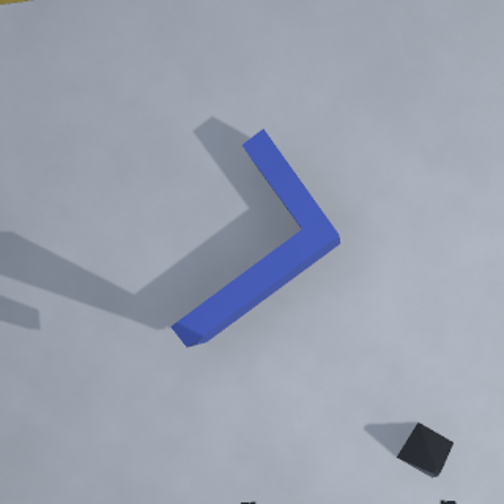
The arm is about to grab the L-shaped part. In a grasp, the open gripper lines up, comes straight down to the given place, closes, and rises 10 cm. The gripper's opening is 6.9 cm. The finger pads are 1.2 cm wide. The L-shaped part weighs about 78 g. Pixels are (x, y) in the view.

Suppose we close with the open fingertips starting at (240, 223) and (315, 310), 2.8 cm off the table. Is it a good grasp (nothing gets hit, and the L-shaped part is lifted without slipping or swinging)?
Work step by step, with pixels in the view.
Way in: clear.
The fingers overlap it by 0.3 cm from their tips.
Width at the pads: 1.6 cm
Once gripped, the pads press on it head-on.
Weight: about 78 g
Center of mass: (269, 251), 1.3 cm horizontally from the middle of where it's gripped
The pads can hold that.
Answer: Yes
